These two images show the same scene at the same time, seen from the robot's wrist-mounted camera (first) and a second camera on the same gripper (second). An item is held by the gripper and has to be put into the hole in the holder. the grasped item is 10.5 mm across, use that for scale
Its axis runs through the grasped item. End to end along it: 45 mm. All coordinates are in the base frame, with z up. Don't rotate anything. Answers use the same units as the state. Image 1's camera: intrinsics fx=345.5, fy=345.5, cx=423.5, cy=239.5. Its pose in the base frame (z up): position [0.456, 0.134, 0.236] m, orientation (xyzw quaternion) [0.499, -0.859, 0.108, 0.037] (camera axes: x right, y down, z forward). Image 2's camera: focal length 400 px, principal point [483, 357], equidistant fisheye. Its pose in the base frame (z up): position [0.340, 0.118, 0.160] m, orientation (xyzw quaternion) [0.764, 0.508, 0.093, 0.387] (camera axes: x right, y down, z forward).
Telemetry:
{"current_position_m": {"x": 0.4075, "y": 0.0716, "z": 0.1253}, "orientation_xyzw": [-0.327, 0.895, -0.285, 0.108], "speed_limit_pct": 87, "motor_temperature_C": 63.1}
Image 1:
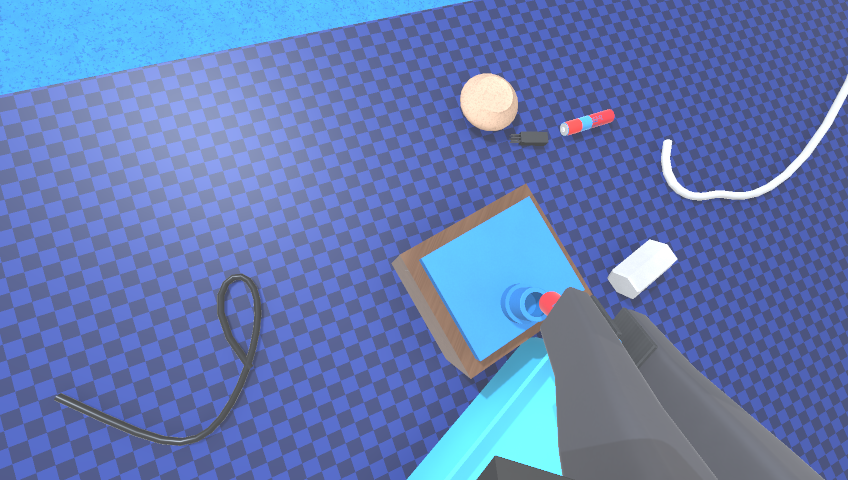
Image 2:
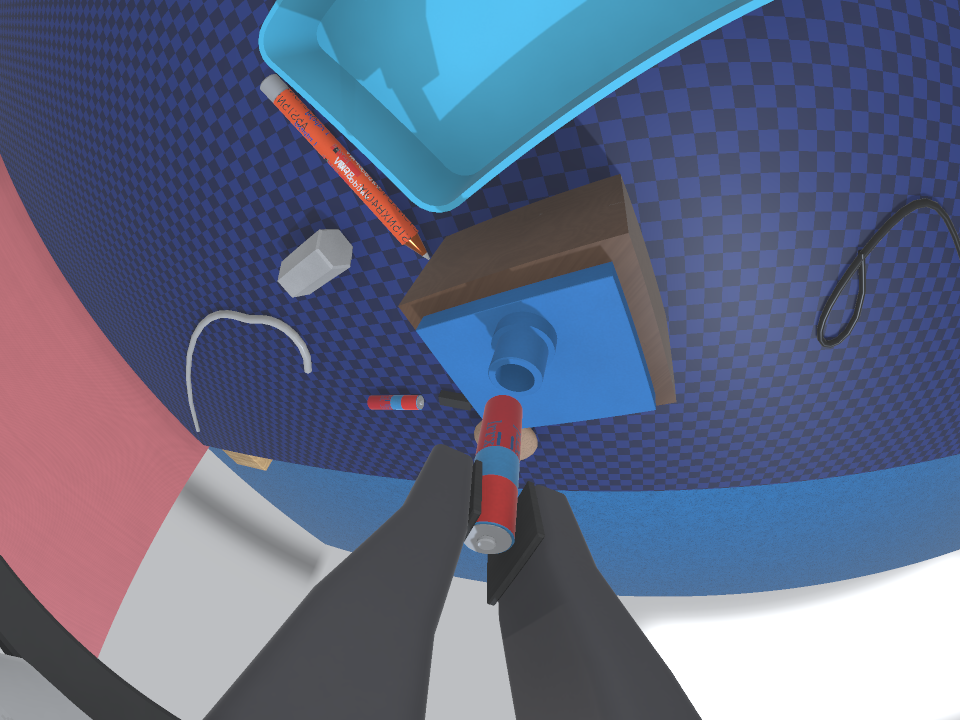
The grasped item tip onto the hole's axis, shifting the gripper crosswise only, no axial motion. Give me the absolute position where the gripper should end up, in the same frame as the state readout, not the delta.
{"x": 0.4069, "y": 0.0729, "z": 0.1253}
